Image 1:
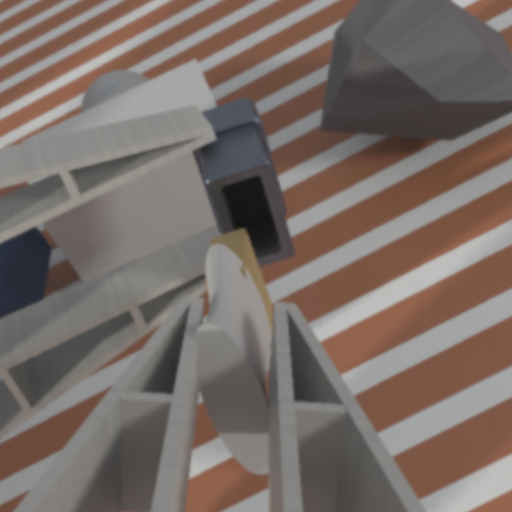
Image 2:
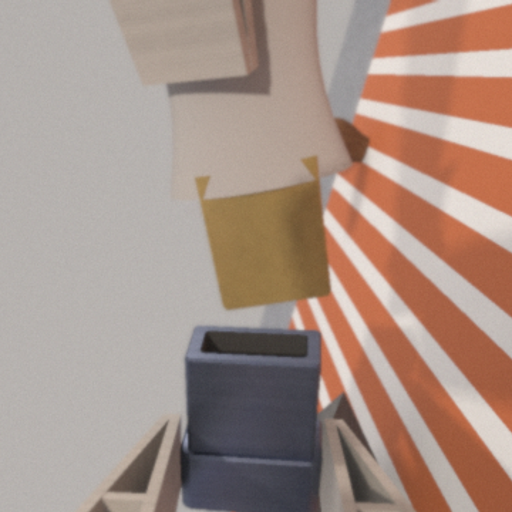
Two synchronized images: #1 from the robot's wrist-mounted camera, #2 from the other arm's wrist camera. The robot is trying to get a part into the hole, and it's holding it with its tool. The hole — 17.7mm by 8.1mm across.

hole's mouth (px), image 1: (252, 220)
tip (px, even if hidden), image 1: (241, 270)
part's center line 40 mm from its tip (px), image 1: (236, 376)
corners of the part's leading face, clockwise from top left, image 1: (212, 238), (244, 228), (270, 301), (239, 310)
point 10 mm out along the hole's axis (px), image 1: (259, 244)
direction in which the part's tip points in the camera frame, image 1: [0.07, -0.43, 0.90]
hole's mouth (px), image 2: (254, 343)
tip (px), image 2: (276, 292)
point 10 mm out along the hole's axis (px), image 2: (256, 287)
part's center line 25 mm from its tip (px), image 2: (249, 124)
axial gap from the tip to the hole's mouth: 11 mm
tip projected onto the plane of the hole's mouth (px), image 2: (274, 357)
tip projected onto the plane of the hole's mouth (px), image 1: (234, 241)

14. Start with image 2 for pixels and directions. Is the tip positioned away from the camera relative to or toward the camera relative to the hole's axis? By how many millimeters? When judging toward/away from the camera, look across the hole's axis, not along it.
toward, 5 mm

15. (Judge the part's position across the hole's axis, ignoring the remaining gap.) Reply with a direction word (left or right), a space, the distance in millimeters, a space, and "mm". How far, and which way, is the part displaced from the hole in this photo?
right 3 mm

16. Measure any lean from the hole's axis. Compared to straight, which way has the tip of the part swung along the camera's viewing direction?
Away from the camera

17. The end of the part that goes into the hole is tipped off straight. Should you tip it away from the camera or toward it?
toward

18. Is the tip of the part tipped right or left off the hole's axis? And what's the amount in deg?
right, 10°

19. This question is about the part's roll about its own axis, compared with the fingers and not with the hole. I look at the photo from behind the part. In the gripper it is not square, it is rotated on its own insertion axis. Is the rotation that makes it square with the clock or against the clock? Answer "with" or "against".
with

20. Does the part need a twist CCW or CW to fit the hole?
It needs a 3° twist CW.

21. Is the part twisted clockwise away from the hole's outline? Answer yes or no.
No

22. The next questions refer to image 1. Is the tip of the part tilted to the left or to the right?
The tip is tilted to the right.

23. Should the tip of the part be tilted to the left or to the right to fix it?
The tip should be tilted to the left.

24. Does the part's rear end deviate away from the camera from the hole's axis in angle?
no

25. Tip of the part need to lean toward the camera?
Yes
